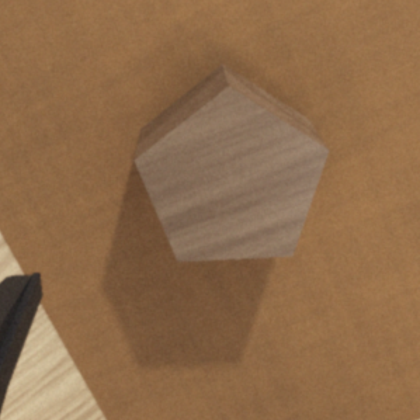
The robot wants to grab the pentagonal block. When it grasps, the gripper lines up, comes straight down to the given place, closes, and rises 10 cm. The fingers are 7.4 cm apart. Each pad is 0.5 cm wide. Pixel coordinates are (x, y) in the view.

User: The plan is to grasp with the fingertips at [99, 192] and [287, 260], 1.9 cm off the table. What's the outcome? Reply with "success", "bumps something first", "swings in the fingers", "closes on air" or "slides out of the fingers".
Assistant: slides out of the fingers
